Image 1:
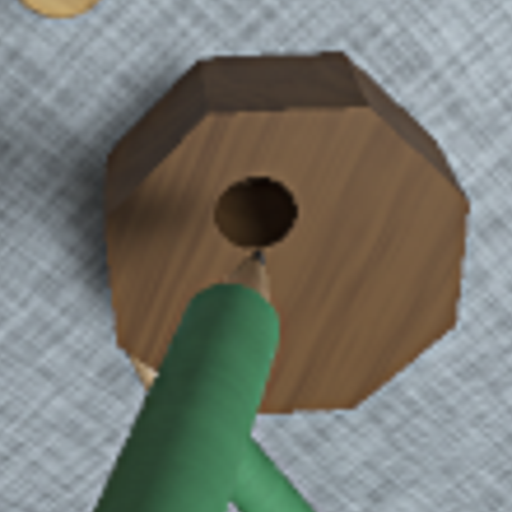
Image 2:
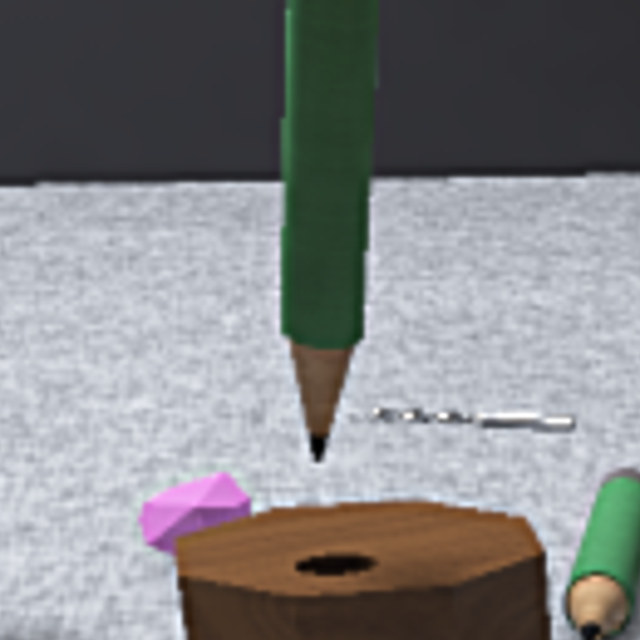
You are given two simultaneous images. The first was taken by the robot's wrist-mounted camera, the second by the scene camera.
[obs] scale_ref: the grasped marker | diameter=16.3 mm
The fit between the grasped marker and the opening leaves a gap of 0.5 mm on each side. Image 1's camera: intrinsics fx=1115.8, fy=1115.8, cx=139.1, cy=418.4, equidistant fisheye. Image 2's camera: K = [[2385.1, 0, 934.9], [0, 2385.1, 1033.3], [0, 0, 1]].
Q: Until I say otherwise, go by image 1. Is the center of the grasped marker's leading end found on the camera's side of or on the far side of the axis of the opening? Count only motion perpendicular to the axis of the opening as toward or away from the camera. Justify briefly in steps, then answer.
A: Image 1: leading end at (258, 253), opening at (255, 213)
Image 2: leading end at (317, 461), opening at (336, 564)
Let g be the gap along the axis, d the offset away from image 1's camera, and s the offset to the right in image 1
s ≈ -0.9 mm
In image 1 it looks 7.5 mm out along the axis: 0.5 g + 0.87 d = 7.5
In image 2 it looks 20.9 mm out along the axis: 0.97 g + 0.21 d + 0.14 s = 20.9
Solving: g = 22.6 mm, d = -4.4 mm
=> Camera's side

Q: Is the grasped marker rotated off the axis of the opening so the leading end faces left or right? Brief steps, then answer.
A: Leading end at (258, 253)
50 mm back along its center line: (204, 398)
If it were straight, that would be at (290, 425)
The difference has a component of 79.2 px left
At about 6.64 px/mm, that's 79.2 / 6.64 = 11.9 mm
Its tail end leans asin(11.9 / 50) = 14° that way, so its leading end points right
=> Right

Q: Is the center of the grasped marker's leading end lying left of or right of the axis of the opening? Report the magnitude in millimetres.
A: Left, 0.9 mm

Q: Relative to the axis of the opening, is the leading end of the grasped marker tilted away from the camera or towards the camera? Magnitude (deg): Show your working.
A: Leading end at (258, 253)
50 mm back along its center line: (204, 398)
If it were straight, that would be at (290, 425)
The difference has a component of 34.0 px towards the camera
At about 5.13 px/mm, that's 34.0 / 5.13 = 6.6 mm
Its tail end leans asin(6.6 / 50) = 8° that way, so its leading end points away from the camera
=> Away, 8 deg

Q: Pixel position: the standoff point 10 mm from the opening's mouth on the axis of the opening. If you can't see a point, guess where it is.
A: (260, 237)

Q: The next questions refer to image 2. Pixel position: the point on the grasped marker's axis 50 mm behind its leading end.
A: (325, 223)

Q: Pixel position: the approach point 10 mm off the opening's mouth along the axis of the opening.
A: (331, 517)

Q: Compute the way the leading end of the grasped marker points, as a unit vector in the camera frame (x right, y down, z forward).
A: [-0.19, 0.77, 0.61]

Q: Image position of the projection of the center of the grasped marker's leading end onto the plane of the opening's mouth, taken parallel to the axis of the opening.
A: (328, 570)

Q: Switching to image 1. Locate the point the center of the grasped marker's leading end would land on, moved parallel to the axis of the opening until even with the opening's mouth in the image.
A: (247, 196)

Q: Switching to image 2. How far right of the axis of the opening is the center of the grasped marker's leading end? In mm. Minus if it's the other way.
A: -1.7
